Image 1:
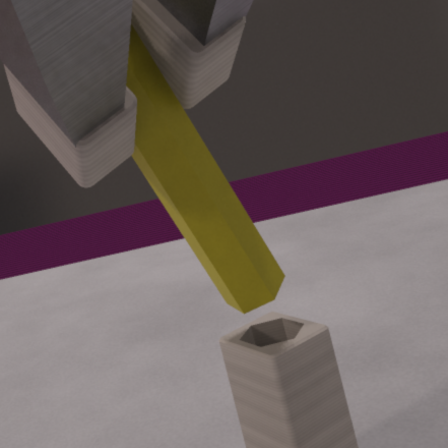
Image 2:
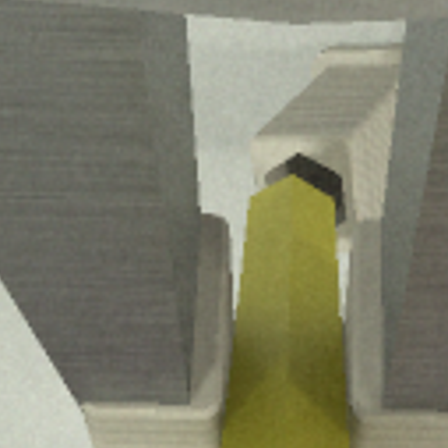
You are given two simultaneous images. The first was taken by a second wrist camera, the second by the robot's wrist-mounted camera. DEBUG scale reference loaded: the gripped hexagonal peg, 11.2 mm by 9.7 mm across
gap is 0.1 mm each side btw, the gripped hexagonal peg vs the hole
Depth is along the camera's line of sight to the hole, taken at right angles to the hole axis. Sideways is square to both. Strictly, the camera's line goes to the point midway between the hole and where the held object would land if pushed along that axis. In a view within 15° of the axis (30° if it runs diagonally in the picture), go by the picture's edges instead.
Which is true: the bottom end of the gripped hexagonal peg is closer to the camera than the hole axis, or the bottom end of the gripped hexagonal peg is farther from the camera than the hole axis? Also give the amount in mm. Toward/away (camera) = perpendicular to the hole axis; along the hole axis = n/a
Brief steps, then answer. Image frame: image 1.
Image 1: leading end at (255, 289), hole at (271, 331)
Image 2: leading end at (291, 221), hole at (305, 197)
Let g be the gap along the axis, d the offset away from image 1's camera, and s the offset to the right in image 1
s ≈ -0.9 mm
In image 1 it looks 7.1 mm out along the axis: 0.93 g + 0.37 d = 7.1
In image 2 it looks 3.1 mm out along the axis: 0.53 g + 0.83 d + 0.16 s = 3.1
Solving: g = 8.1 mm, d = -1.3 mm
Answer: Closer, 1.3 mm
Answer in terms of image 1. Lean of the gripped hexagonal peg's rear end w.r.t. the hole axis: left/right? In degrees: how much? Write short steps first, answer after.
Leading end at (255, 289)
30 mm back along its center line: (167, 149)
If it were straight, that would be at (212, 119)
The difference has a component of 49.5 px left
At about 6.06 px/mm, that's 49.5 / 6.06 = 8.2 mm
Its rear end leans asin(8.2 / 30) = 16° that way, so its leading end points right
Answer: Left, 16 degrees
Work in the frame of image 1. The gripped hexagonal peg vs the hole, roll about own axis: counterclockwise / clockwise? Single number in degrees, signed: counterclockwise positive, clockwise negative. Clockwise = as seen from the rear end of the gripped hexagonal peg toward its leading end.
-9
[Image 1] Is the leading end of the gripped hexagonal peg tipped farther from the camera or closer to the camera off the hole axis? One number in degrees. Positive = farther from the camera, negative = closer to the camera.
15
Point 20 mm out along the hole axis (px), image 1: (243, 219)
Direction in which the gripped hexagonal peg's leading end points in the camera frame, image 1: [0.52, 0.82, 0.24]
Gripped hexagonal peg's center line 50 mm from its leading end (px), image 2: (285, 432)
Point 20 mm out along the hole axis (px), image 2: (239, 270)
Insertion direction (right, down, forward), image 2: [0.37, -0.52, 0.77]
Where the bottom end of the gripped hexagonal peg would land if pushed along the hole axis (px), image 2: (315, 193)
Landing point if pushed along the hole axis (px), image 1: (267, 335)
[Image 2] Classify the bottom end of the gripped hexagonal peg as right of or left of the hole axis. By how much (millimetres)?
Right, 0.6 mm
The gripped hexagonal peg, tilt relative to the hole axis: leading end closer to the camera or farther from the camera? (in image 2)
Farther
